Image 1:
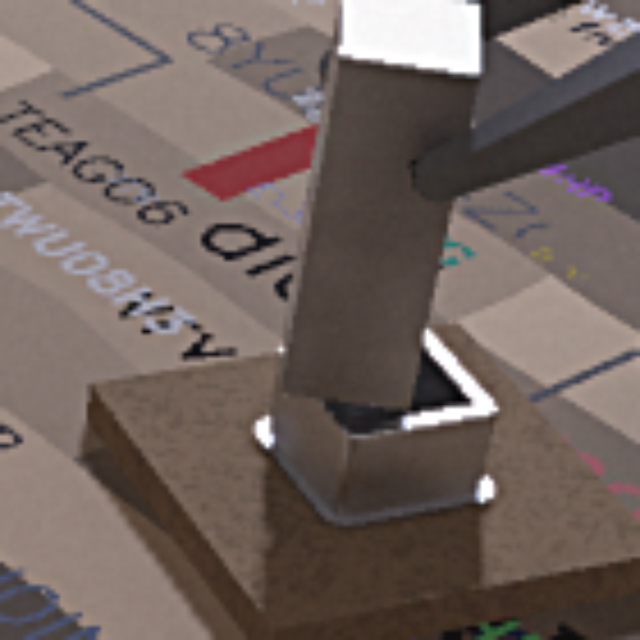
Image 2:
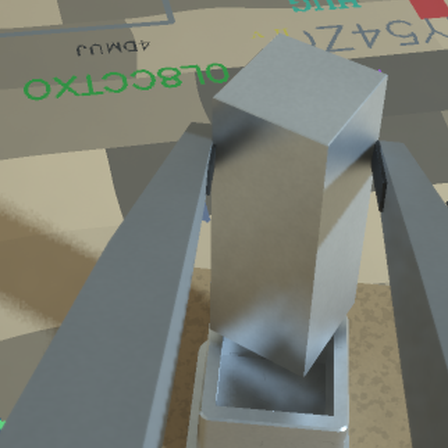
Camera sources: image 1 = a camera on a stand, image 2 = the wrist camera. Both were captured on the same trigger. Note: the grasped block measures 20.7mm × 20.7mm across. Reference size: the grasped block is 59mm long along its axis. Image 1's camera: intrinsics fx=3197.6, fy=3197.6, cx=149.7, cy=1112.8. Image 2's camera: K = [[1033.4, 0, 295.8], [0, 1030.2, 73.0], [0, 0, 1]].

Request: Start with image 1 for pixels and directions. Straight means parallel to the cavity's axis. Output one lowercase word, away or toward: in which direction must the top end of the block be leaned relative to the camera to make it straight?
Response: away
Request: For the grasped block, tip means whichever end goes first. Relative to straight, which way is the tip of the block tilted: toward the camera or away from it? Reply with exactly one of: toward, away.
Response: away
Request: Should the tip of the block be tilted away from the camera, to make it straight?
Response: No
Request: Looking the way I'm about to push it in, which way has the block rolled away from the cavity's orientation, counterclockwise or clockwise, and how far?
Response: Clockwise, 27.7°.
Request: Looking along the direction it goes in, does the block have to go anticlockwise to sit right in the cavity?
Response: Yes
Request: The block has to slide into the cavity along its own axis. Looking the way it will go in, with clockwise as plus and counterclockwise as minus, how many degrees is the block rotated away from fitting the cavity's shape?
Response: +27.7°
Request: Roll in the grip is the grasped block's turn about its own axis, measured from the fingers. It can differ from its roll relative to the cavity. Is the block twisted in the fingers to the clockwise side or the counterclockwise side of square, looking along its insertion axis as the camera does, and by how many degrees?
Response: the clockwise side, 27.7 degrees
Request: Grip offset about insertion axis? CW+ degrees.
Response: +27.7°
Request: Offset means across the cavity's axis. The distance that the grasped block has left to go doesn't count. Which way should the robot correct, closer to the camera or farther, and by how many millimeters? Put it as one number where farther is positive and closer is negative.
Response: +4 mm
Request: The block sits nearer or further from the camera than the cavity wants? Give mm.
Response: Nearer, 4 mm.
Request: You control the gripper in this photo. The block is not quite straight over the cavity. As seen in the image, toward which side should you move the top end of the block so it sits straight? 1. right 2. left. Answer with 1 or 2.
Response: 2
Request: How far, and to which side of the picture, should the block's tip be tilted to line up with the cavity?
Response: 1.5° to the right
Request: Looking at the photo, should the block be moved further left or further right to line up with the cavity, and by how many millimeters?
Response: Further right, 7 mm
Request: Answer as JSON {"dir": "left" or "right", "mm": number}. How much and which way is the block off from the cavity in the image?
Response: {"dir": "left", "mm": 7}
